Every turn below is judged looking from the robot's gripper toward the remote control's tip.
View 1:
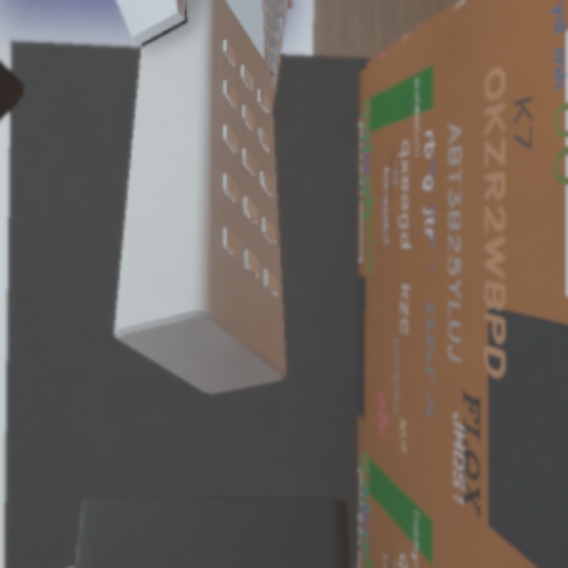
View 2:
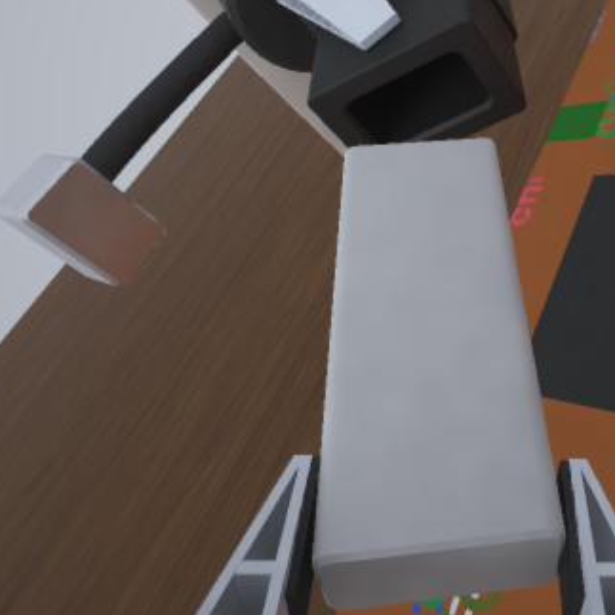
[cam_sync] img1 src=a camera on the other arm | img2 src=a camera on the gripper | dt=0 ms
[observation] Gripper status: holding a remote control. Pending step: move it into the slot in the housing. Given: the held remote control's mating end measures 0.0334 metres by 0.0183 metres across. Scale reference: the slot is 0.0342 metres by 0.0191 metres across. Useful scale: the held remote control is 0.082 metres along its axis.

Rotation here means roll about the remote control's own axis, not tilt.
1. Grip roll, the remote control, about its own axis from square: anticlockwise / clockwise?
anticlockwise
